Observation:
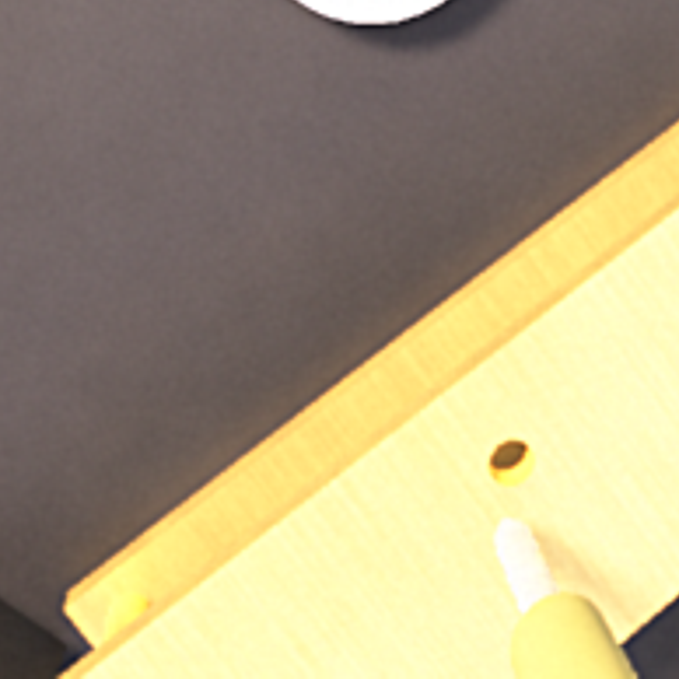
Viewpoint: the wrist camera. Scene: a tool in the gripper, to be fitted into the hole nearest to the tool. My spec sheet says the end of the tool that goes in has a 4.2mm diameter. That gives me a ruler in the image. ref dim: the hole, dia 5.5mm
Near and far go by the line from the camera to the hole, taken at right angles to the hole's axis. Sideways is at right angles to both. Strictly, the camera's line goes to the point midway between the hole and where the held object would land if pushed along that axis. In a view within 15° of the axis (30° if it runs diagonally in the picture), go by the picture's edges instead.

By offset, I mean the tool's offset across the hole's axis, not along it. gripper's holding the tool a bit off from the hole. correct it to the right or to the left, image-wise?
to the right

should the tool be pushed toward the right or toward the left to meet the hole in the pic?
toward the right

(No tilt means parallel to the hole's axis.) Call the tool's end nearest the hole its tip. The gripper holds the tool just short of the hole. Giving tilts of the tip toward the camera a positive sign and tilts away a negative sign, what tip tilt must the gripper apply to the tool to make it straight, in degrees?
+5°

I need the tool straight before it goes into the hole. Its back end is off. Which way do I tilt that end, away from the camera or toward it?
Away from the camera.

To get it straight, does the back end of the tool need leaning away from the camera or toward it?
Away from the camera

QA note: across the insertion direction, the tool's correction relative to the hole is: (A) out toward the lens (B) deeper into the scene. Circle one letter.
A
